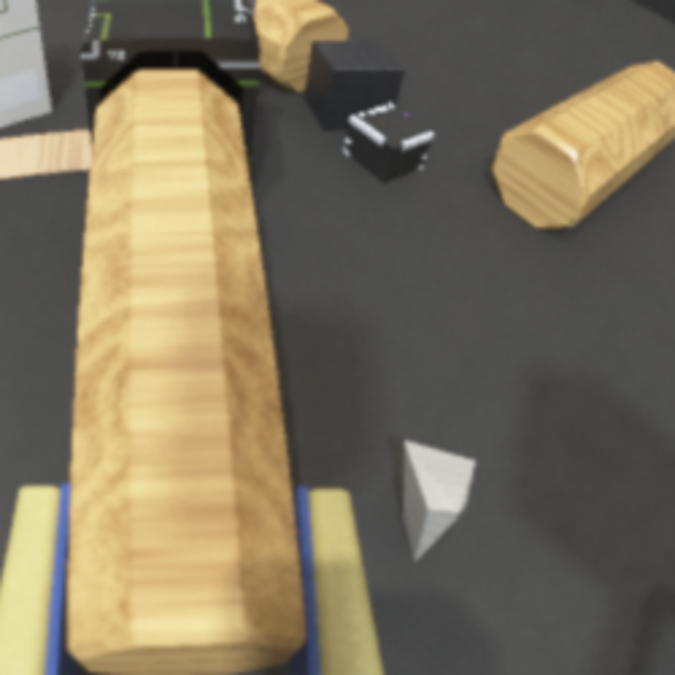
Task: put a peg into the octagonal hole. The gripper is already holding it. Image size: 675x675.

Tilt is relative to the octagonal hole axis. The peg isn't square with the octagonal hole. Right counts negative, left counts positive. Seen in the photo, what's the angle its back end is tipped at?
-1.7°

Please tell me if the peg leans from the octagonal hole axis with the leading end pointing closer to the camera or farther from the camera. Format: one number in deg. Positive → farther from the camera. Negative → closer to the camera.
-1.3

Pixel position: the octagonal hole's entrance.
(171, 110)

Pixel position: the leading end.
(167, 124)

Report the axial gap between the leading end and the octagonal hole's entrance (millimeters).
6.6

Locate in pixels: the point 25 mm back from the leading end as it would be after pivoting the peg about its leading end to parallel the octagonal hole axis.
(165, 194)

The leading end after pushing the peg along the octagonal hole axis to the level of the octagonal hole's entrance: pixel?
(167, 109)
